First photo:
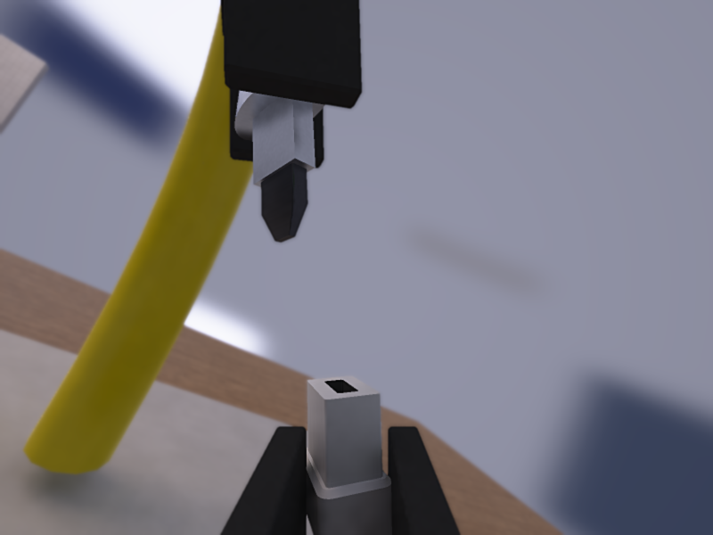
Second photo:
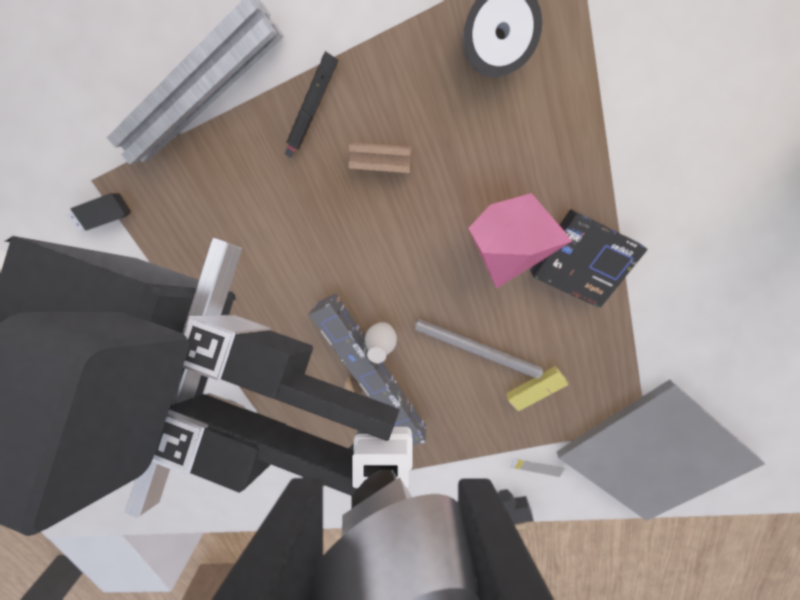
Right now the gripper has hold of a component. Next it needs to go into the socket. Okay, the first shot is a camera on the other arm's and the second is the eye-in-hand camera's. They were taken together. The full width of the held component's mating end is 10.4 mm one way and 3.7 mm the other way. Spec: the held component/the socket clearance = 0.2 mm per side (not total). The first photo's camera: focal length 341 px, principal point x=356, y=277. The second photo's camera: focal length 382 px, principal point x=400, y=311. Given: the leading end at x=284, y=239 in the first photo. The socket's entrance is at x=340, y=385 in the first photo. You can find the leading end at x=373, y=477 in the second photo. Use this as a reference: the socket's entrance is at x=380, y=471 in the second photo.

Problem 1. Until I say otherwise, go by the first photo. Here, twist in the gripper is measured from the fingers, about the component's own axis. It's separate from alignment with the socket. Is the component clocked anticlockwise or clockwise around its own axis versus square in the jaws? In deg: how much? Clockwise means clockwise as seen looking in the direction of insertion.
31° anticlockwise
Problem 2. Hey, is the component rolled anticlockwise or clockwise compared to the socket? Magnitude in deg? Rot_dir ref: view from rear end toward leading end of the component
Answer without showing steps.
31° anticlockwise
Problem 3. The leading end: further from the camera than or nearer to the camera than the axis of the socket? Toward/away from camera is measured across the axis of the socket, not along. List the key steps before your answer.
The first photo: leading end at x=284, y=239, socket at x=340, y=385
The second photo: leading end at x=373, y=477, socket at x=380, y=471
Let g be the gap along the axis, d the offset away from the first photo's camera, and s the offset to the right in the first photo
s ≈ -10.0 mm
In the first photo it looks 26.9 mm out along the axis: 0.98 g + 0.22 d + 0.02 s = 26.9
In the second photo it looks -1.4 mm across the axis (right is positive): 1.0 d - 0.07 s = -1.4
Solving: g = 28.1 mm, d = -2.1 mm
Answer: nearer
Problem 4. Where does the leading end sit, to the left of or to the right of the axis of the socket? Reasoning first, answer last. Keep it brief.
Leading end at x=284, y=239, socket at x=340, y=385
Gap along the axis ≈ 28.2 mm
Pushed straight in, it lands at x=286, y=391
Its miss has a component of 53.9 px to the left
Scale that way ≈ 5.38 px/mm
Offset = 53.9 / 5.38 = 10.0 mm
Answer: left
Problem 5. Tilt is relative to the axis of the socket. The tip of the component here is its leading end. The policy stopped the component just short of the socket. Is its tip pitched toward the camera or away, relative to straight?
Its tip is pitched toward the camera.
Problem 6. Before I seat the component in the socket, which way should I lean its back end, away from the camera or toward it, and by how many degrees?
Toward the camera, by 8 degrees.
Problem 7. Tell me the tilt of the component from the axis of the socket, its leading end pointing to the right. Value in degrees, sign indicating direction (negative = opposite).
+1
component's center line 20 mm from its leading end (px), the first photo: x=282, y=144
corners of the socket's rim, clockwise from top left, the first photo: x=323, y=381, x=342, y=379, x=359, y=391, x=337, y=393
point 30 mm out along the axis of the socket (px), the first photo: x=336, y=232
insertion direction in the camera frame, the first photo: [0.03, 1.00, -0.08]
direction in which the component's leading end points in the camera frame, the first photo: [0.07, 0.98, -0.21]
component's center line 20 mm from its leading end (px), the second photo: x=380, y=525
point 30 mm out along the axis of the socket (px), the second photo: x=373, y=526
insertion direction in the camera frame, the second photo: [0.00, 0.00, 1.00]
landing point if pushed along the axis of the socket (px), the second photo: x=380, y=437
